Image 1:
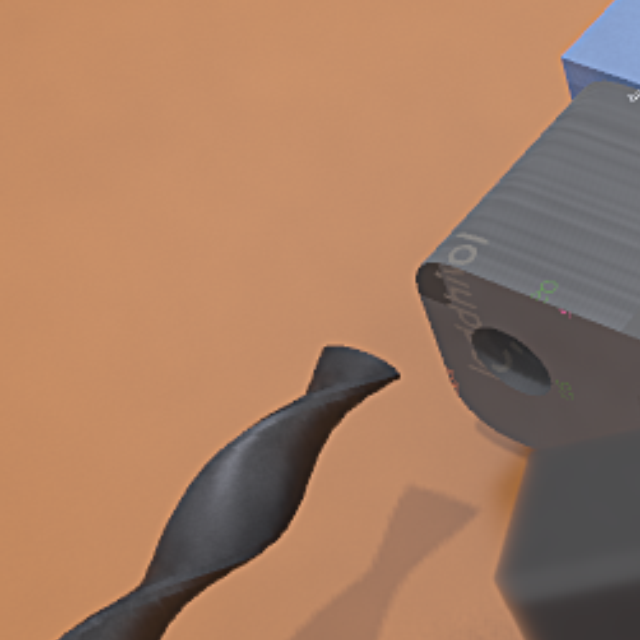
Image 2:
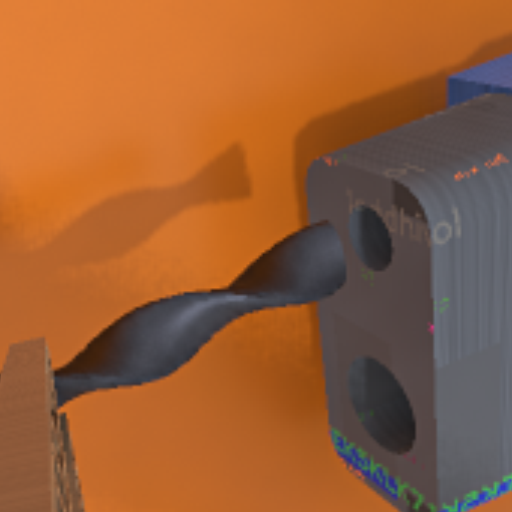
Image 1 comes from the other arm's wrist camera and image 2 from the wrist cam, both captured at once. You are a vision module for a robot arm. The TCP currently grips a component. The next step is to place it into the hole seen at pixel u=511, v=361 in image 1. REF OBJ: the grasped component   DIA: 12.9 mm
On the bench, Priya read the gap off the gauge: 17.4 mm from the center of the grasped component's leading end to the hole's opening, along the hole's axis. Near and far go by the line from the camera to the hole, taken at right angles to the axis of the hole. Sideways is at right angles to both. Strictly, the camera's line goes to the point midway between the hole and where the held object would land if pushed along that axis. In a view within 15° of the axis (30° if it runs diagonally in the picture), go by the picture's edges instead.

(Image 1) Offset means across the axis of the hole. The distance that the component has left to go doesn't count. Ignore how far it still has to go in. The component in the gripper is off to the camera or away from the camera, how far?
To the camera, 7.1 mm.
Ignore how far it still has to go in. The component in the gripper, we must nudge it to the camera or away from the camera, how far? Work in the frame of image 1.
Away from the camera, 7.1 mm.
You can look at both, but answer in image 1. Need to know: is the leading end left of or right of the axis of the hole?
Left
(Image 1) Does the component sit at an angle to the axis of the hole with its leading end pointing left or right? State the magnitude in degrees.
Left, 2°
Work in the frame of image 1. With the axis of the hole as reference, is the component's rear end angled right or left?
Right
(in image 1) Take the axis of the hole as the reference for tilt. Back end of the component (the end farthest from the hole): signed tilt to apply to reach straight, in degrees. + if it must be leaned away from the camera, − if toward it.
4°
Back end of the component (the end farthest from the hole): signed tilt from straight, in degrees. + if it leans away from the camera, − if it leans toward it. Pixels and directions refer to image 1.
-4°
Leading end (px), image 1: (361,363)
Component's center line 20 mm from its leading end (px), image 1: (266,473)
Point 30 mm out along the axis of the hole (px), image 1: (377,520)
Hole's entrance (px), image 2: (369,238)
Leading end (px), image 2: (334,253)
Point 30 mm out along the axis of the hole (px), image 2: (234,292)
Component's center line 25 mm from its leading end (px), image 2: (211,312)
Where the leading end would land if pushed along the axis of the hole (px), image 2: (419,219)
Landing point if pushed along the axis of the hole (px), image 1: (441,274)
